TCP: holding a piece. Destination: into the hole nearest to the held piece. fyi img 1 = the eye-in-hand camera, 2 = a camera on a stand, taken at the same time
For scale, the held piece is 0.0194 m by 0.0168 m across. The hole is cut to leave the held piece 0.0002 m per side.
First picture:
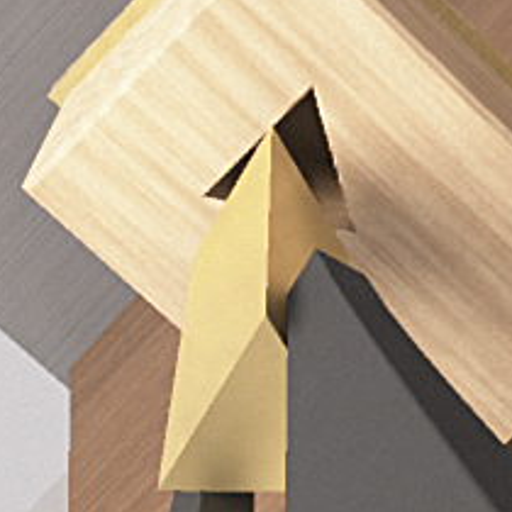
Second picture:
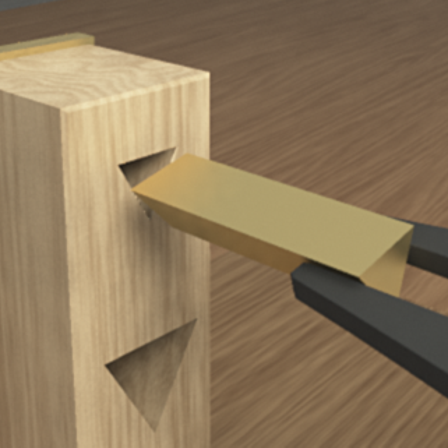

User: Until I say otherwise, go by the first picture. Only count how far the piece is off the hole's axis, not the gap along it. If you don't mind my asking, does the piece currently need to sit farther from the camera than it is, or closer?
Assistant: closer

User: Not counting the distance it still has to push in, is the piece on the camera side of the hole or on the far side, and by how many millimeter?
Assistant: On the far side, 2.5 mm.

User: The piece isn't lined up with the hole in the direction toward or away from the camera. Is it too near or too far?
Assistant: Too far

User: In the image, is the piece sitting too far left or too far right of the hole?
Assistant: Left

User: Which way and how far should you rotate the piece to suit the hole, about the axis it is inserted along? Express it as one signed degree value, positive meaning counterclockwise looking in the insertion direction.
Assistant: -14°

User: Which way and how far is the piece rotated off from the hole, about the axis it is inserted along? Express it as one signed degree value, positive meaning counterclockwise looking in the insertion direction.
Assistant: +14°

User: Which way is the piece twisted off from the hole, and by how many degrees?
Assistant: Counterclockwise, 14°
